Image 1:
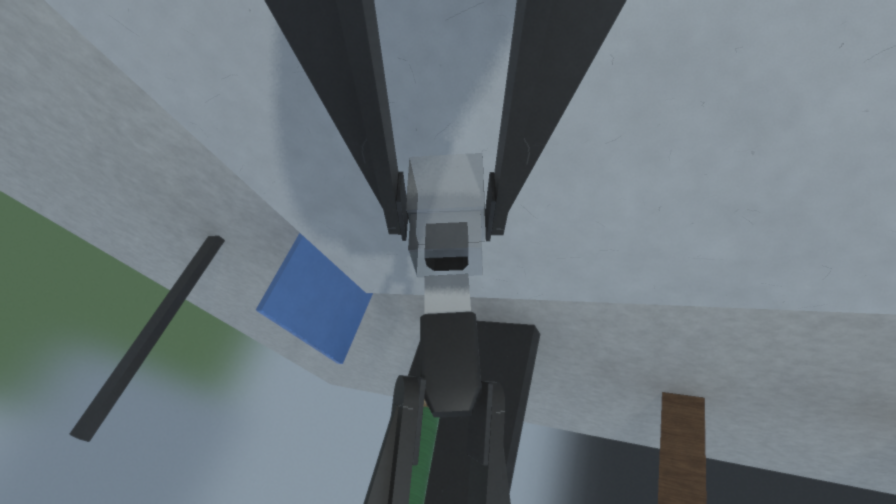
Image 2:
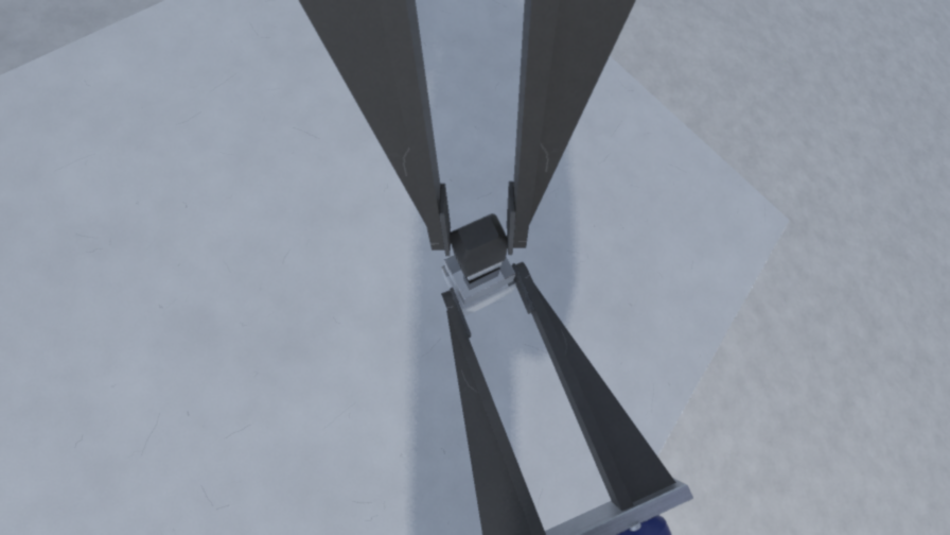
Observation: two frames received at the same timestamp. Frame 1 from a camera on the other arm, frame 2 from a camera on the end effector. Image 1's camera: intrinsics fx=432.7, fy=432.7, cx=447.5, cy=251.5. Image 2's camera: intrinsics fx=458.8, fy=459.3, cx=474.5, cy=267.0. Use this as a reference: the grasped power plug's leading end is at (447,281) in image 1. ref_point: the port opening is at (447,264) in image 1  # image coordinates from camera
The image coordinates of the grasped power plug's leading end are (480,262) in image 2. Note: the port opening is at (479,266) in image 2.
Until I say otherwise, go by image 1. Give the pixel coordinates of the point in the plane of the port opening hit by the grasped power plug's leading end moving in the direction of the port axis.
(447,264)

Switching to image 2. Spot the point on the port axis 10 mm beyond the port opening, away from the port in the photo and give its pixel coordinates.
(480,260)

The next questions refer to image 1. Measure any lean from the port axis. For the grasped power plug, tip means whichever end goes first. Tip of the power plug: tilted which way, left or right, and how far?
3° to the left

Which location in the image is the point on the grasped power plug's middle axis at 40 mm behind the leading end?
(451,404)

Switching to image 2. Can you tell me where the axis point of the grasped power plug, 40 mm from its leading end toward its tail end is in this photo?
(478,235)

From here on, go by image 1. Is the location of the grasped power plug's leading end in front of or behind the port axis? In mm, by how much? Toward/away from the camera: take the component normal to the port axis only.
0.0 mm

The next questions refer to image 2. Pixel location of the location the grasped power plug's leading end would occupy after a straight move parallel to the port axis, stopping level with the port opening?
(479,266)

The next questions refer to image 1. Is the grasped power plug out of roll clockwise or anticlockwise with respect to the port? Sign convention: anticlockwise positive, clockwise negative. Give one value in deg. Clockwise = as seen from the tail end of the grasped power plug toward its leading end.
-2

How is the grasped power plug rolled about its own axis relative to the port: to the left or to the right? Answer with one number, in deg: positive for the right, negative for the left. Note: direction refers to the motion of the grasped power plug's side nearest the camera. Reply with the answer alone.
+2

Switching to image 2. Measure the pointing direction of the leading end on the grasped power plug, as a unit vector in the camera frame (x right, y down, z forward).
[0.03, 0.21, 0.98]

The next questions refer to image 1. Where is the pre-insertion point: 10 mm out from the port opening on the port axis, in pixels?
(446,290)

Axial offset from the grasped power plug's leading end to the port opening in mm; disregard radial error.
6.6 mm

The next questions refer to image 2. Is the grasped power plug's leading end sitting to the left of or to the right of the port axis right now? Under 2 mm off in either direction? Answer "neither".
neither
